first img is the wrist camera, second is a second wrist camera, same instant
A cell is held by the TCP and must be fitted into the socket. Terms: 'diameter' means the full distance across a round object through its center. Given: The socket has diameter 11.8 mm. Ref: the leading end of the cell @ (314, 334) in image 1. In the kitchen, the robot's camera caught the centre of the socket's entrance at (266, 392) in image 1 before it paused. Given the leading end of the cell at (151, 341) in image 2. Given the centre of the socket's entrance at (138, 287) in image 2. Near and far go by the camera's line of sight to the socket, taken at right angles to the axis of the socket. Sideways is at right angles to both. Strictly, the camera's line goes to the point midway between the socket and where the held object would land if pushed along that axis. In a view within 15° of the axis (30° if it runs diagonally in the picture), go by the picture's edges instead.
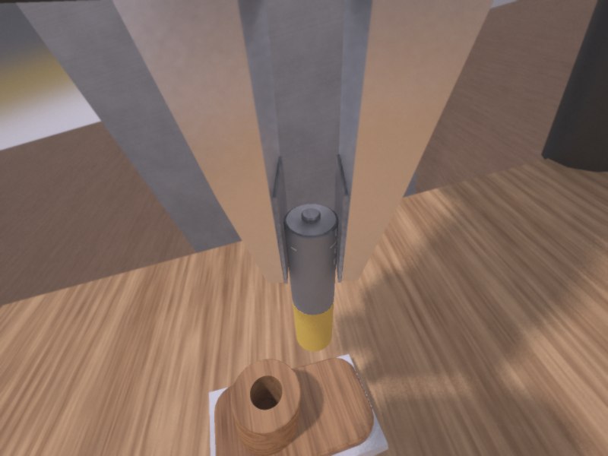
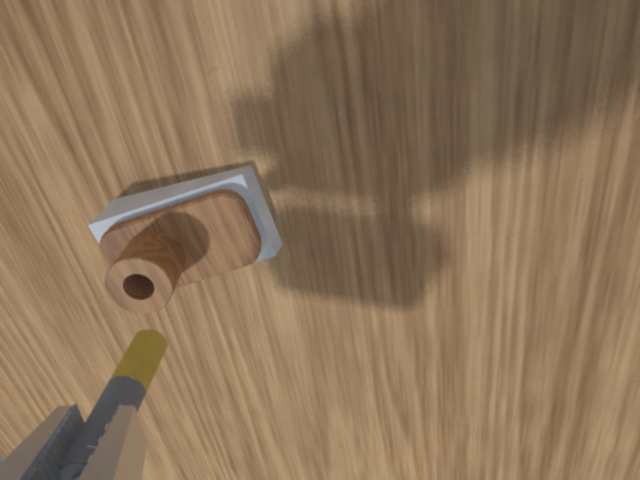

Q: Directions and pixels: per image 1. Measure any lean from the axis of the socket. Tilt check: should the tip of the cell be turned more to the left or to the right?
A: left

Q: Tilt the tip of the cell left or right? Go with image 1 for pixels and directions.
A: Left

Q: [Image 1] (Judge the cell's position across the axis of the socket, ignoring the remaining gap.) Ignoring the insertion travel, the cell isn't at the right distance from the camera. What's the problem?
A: It's too far from the camera.

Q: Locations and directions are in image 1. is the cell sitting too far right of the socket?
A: yes

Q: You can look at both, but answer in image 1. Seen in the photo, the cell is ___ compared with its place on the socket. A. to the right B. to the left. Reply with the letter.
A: A

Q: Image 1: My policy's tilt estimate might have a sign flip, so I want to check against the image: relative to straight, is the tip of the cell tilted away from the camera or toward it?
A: The tip is tilted away from the camera.

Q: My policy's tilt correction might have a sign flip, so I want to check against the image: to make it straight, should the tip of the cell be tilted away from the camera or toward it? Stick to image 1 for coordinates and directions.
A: The tip should be tilted toward the camera.
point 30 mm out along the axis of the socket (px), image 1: (263, 347)
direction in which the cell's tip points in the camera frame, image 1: [0.02, 0.75, 0.66]
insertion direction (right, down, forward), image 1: [-0.07, 0.79, 0.60]
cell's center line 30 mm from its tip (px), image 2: (109, 423)
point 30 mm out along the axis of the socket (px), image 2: (110, 335)
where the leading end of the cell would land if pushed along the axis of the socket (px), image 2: (177, 282)
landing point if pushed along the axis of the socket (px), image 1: (306, 389)
